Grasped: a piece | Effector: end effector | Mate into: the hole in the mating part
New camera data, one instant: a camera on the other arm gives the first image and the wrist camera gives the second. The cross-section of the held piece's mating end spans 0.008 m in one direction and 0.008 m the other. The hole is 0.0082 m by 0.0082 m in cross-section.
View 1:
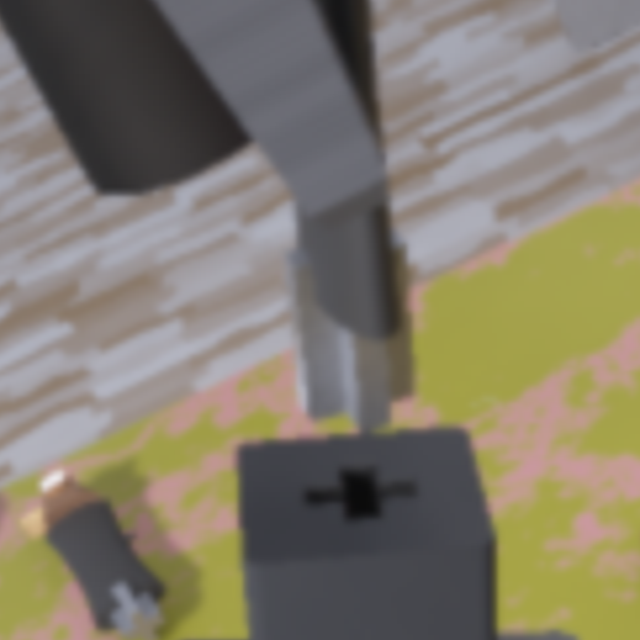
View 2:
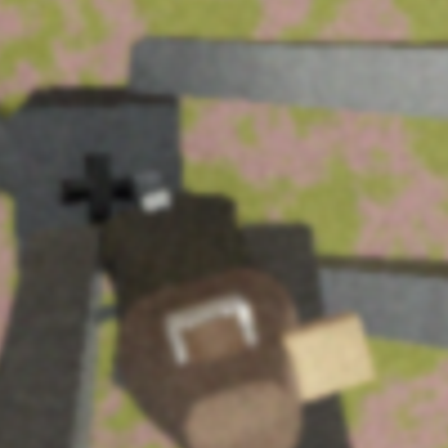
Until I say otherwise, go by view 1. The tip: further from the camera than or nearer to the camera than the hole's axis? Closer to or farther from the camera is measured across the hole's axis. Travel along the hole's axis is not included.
Nearer

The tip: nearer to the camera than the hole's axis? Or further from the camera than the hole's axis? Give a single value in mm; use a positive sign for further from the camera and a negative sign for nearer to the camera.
-7

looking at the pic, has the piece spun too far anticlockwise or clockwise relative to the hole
anticlockwise

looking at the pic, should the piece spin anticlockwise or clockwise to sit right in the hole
clockwise

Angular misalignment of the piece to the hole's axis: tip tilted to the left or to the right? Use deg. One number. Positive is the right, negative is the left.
1.2

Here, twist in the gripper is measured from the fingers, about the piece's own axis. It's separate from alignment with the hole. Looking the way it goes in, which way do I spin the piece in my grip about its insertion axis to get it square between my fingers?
Clockwise

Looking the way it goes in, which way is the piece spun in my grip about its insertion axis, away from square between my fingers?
Counterclockwise

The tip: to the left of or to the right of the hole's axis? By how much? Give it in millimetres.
0 mm

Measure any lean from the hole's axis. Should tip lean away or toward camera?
toward

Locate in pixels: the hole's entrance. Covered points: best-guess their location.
[360, 490]

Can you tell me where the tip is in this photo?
[357, 402]

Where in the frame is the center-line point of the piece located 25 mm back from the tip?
[331, 74]

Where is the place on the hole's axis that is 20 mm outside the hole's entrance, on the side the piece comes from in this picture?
[346, 249]

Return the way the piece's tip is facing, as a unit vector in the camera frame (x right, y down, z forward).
[0.03, 0.82, 0.57]

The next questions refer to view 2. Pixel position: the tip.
[155, 207]

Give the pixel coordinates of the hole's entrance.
[97, 190]

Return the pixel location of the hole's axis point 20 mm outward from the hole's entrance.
[87, 224]

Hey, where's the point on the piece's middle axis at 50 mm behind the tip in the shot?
[206, 337]

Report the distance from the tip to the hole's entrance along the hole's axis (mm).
11 mm

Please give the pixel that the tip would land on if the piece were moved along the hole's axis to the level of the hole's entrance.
[157, 190]

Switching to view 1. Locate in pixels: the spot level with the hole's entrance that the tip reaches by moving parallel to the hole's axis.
[365, 535]
